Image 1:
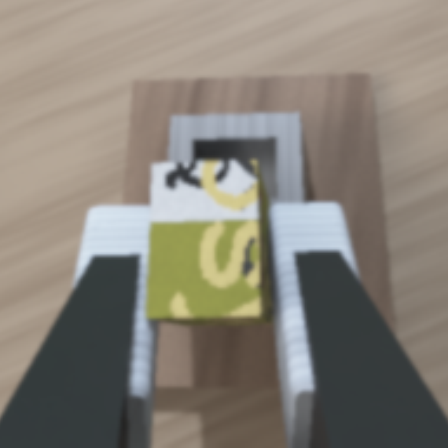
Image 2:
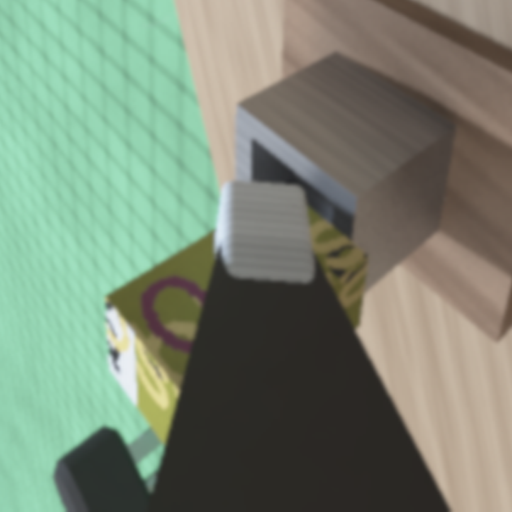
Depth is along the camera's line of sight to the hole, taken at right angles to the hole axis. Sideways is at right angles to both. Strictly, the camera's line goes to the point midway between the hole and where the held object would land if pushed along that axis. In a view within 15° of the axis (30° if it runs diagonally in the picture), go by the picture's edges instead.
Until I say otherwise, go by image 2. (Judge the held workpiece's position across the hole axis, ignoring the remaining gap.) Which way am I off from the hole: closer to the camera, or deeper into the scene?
Closer to the camera.
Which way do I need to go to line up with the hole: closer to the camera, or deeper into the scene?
Deeper into the scene.
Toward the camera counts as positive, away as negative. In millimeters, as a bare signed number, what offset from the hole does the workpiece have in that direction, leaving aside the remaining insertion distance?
5
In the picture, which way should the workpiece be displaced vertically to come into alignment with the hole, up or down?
Up
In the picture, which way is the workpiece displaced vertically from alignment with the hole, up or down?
Down
